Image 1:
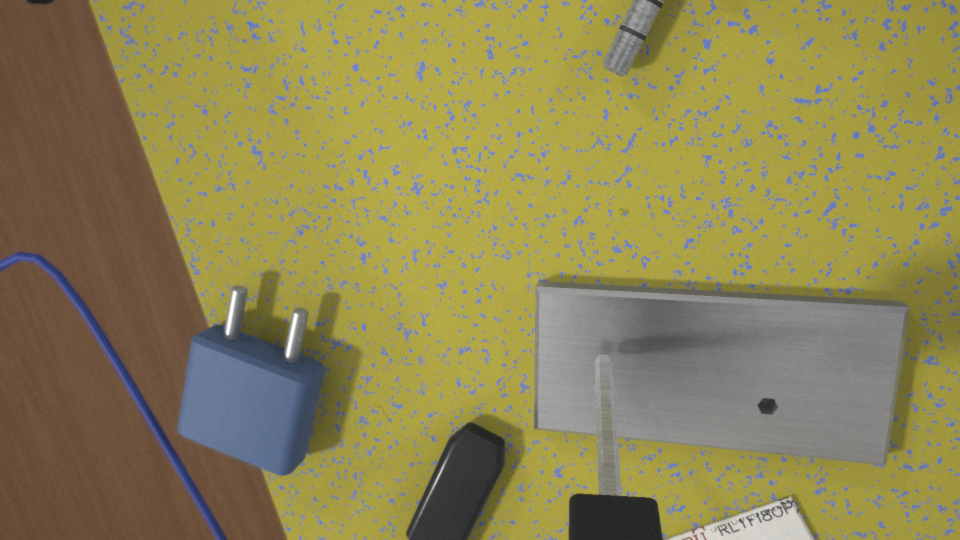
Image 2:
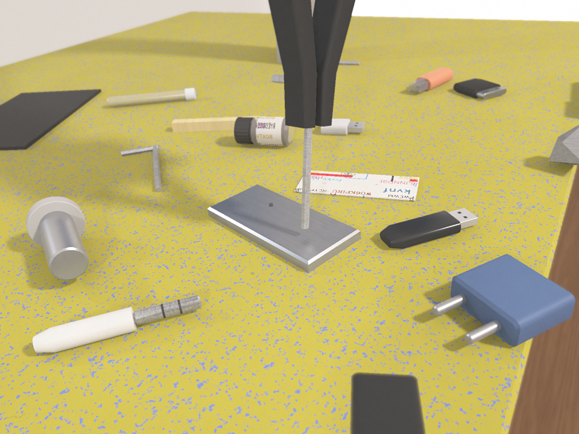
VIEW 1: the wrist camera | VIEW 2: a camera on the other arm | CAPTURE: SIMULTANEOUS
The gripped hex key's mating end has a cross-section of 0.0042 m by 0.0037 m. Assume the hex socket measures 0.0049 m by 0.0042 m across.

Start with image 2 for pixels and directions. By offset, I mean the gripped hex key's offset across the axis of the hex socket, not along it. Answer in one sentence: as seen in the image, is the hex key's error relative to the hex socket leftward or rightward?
Its error is rightward.
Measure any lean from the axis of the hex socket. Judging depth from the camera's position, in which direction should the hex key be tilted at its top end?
Toward the camera's position
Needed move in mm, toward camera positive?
-36.9 mm
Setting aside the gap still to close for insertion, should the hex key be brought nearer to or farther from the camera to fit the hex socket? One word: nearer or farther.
farther
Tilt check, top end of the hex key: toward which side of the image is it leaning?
Right
